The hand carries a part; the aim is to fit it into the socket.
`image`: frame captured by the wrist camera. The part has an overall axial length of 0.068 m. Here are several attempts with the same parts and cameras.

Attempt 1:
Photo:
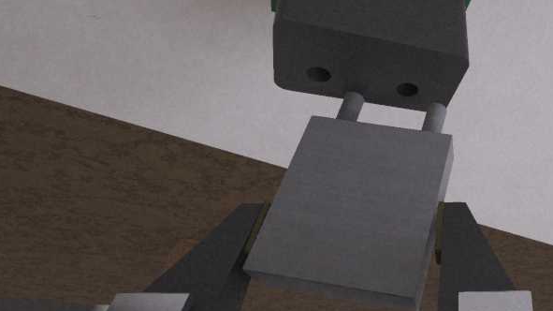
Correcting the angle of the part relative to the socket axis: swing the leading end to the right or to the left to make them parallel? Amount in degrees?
14° left
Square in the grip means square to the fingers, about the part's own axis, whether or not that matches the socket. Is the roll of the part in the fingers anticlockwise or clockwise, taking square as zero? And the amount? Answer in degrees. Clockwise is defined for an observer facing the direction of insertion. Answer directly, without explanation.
0°
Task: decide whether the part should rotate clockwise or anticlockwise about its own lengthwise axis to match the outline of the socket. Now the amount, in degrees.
21° clockwise

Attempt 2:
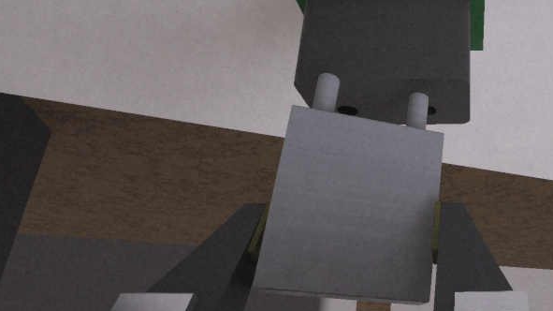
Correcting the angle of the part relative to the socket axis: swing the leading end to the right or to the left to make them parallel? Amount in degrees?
3° left
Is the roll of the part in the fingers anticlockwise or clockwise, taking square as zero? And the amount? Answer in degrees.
18° clockwise
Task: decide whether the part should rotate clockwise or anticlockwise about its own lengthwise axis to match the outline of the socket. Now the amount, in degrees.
18° anticlockwise

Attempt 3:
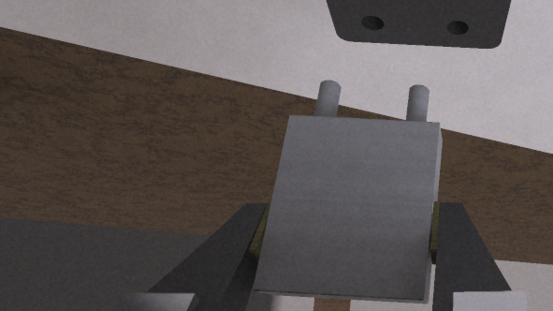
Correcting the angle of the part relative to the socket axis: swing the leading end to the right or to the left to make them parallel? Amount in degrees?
3° left
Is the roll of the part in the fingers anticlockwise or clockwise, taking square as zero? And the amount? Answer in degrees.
0°
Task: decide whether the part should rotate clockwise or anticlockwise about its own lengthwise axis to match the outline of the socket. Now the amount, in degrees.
5° clockwise

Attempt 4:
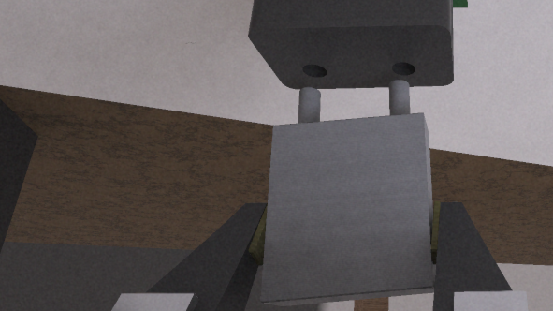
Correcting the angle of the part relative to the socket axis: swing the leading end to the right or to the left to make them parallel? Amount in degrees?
3° right
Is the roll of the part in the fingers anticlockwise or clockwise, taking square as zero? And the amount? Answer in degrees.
1° anticlockwise
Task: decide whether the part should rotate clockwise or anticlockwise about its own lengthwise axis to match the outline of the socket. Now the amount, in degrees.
1° clockwise

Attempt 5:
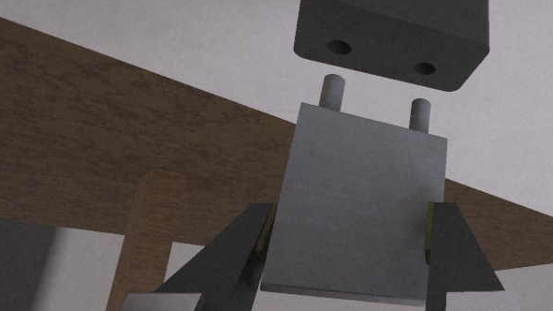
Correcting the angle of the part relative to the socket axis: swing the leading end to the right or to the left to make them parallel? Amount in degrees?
3° left
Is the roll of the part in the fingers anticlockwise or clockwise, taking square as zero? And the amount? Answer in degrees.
24° clockwise
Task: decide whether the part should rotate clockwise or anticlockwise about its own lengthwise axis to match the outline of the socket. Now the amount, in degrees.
1° clockwise

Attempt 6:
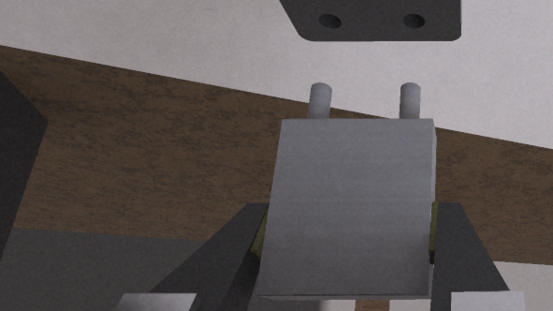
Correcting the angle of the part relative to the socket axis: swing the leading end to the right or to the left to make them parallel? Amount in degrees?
0°
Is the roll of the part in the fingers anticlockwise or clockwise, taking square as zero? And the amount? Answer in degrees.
0°
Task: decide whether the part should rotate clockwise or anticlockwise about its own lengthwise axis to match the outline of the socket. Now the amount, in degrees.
0°

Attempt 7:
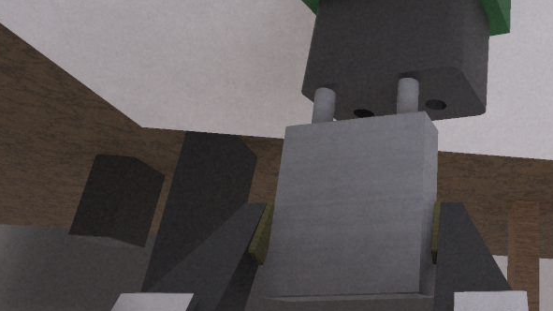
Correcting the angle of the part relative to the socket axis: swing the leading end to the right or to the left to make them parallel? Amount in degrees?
3° right
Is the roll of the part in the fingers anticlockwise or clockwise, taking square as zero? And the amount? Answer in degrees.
12° anticlockwise
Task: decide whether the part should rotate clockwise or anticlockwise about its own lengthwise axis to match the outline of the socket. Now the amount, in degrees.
6° anticlockwise

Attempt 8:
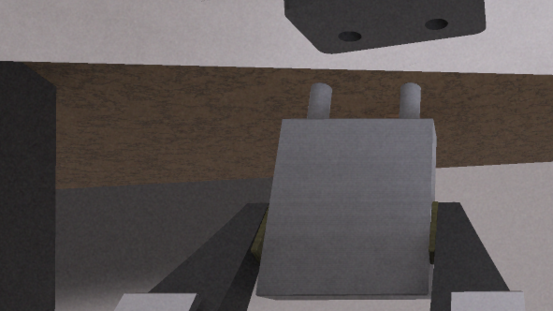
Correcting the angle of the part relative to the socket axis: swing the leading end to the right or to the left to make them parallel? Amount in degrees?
8° left
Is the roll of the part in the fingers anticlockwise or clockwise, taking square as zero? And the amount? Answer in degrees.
0°
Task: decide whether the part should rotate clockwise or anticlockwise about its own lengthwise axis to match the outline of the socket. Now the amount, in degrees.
4° anticlockwise
